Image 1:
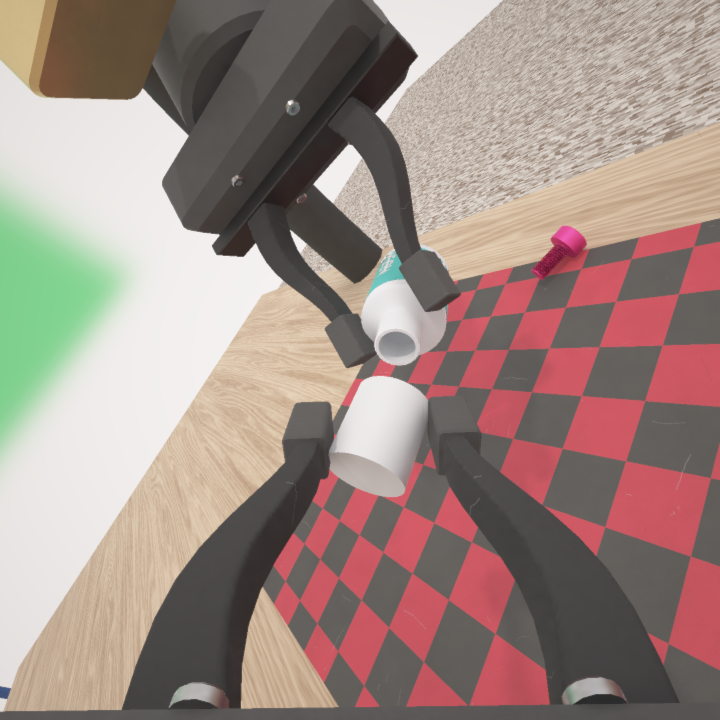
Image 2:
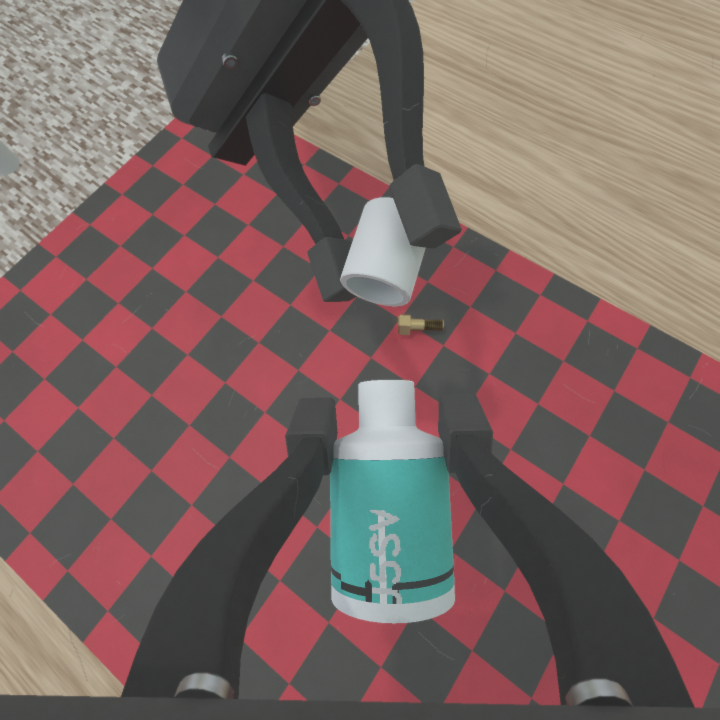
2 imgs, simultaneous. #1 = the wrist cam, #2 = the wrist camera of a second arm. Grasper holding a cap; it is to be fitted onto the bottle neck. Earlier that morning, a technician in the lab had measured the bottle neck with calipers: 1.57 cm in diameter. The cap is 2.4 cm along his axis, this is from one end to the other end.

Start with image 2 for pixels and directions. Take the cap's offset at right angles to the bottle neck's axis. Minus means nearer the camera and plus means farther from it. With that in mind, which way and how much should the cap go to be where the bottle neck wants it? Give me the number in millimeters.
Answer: -1.5 mm
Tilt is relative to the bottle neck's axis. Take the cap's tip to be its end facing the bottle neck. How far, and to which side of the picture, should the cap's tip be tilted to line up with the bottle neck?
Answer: 18° to the right
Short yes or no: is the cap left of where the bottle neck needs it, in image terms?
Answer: Yes
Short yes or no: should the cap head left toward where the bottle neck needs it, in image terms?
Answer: No
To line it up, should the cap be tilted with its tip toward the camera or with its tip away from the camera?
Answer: Tilt it 3° with its tip away from the camera.
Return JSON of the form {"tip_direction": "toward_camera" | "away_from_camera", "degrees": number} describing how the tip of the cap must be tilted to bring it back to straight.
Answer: {"tip_direction": "away_from_camera", "degrees": 3}
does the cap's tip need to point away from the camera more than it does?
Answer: yes
